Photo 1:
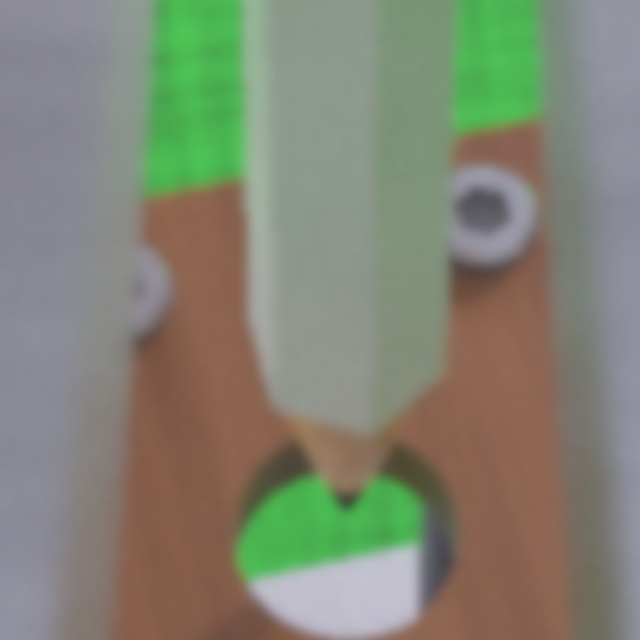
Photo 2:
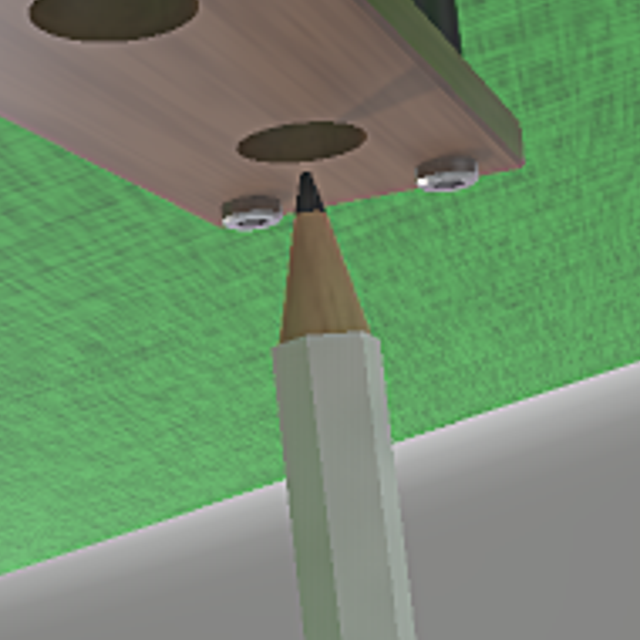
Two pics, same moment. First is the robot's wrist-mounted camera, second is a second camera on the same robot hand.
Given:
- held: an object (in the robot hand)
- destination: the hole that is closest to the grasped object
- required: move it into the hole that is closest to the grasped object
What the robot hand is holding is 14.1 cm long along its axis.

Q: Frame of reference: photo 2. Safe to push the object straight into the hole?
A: Yes. It's lined up and straight, so guide it straight in.

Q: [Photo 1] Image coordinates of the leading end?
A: (346, 503)

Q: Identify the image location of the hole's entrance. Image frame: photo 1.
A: (346, 530)

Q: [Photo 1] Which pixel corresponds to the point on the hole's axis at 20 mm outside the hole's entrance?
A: (349, 289)

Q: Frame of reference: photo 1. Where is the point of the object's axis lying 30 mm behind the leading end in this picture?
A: (348, 119)

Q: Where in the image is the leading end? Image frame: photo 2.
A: (305, 173)

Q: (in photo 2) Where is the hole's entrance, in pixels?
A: (302, 143)

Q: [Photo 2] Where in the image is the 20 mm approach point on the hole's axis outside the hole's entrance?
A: (331, 402)

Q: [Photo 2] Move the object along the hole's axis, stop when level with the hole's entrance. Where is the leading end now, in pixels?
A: (302, 143)

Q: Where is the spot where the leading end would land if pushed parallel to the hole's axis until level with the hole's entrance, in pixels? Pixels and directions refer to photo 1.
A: (346, 530)

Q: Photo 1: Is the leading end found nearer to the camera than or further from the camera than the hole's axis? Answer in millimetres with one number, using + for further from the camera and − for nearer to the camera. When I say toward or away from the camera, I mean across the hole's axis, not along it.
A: 0
